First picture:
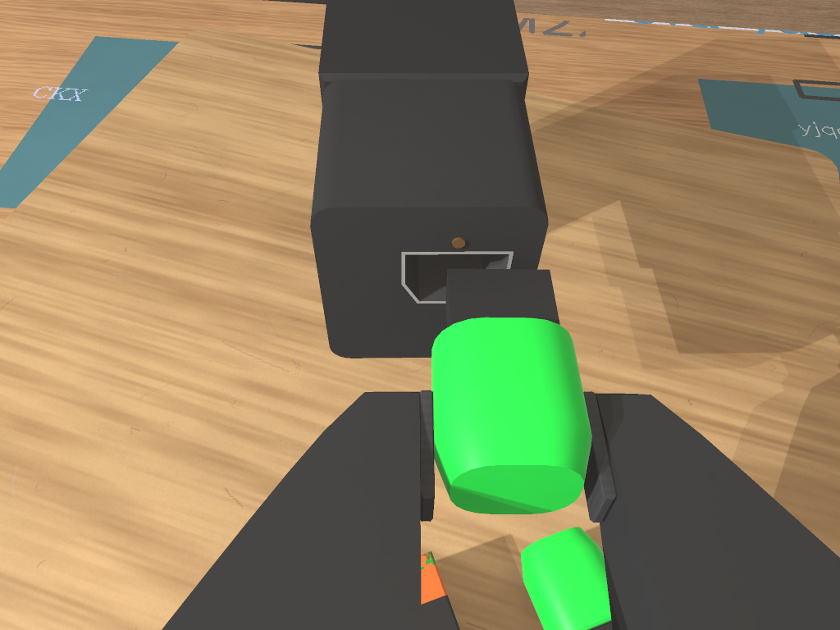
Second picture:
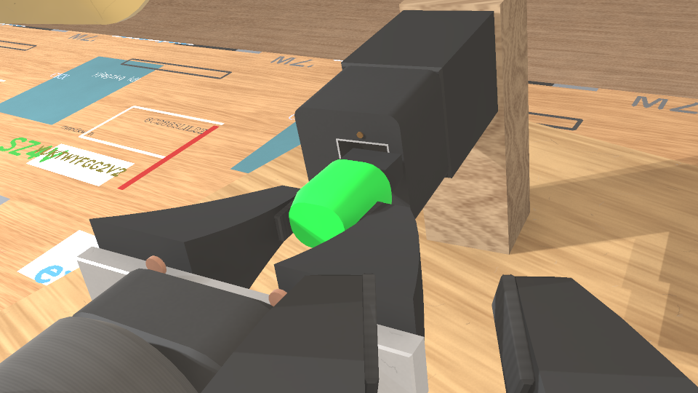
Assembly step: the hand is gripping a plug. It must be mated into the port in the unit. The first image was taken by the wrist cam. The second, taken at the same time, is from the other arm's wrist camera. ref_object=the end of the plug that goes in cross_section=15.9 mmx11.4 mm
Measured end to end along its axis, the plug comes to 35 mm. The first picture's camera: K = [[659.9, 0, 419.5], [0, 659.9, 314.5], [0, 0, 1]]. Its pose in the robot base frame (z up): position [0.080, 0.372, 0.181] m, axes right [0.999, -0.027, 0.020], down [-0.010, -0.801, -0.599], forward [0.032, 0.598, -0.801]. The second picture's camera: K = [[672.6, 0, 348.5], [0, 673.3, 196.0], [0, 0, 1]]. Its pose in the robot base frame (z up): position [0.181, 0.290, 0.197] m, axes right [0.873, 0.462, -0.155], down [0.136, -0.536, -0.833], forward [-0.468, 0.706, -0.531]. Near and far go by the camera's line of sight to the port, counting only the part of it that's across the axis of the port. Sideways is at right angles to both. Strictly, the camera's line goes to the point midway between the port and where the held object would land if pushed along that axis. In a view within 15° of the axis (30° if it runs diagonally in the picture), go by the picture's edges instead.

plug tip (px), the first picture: (494, 293)
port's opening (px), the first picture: (455, 278)
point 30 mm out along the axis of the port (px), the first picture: (467, 446)
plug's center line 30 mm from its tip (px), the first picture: (512, 458)
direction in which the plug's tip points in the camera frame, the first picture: [0.00, -0.75, 0.66]
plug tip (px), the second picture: (379, 168)
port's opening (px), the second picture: (364, 160)
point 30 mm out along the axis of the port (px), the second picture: (315, 215)
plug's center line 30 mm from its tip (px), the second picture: (326, 218)
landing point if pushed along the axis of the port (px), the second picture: (383, 163)
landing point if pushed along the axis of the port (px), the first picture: (493, 279)

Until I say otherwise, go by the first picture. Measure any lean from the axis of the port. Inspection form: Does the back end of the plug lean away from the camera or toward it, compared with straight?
The back end leans 4° toward the camera.

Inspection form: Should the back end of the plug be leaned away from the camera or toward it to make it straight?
The back end should be leaned 4° away from the camera.

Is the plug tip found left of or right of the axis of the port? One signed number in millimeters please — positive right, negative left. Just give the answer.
6.2

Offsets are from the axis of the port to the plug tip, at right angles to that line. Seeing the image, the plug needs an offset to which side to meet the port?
The left

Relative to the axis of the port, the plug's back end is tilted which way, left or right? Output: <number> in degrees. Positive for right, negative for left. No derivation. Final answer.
-1

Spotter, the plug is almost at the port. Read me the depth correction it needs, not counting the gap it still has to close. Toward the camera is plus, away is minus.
+1.1 mm

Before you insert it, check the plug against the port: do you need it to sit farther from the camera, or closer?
Closer

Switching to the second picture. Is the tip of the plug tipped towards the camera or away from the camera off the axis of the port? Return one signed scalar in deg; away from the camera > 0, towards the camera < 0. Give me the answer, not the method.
2

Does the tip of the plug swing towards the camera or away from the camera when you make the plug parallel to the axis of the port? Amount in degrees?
towards, 2°
